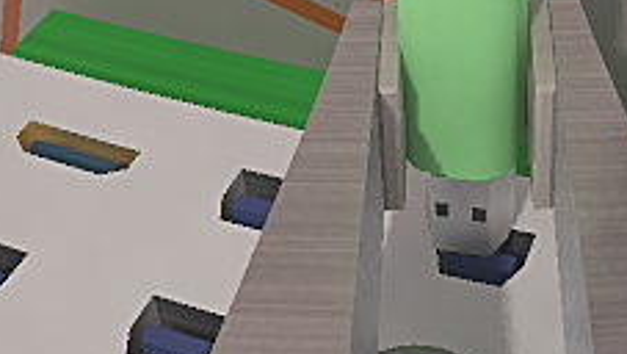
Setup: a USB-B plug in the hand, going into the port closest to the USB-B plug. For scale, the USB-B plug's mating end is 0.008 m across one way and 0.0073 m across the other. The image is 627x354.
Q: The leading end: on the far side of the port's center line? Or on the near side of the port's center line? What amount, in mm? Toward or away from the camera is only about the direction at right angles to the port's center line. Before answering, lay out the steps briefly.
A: Leading end at x=469, y=229, port at x=482, y=252
Gap along the axis ≈ 0.1 mm
Pushed straight in, it lands at x=469, y=230
Its miss has a component of 22.3 px to the far side
Scale that way ≈ 7.02 px/mm
Offset = 22.3 / 7.02 = 3.2 mm
Final answer: 3.2 mm to the far side
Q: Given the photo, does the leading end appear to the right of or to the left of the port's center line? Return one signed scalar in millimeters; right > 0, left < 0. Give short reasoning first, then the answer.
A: Leading end at x=469, y=229, port at x=482, y=252
Gap along the axis ≈ 0.1 mm
Pushed straight in, it lands at x=469, y=230
Its miss has a component of 12.7 px left
Scale that way ≈ 10.24 px/mm
Offset = 12.7 / 10.24 = 1.2 mm
Final answer: -1.2
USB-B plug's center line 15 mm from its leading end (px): x=467, y=113
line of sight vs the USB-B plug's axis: 46 degrees
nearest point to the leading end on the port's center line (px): x=482, y=251
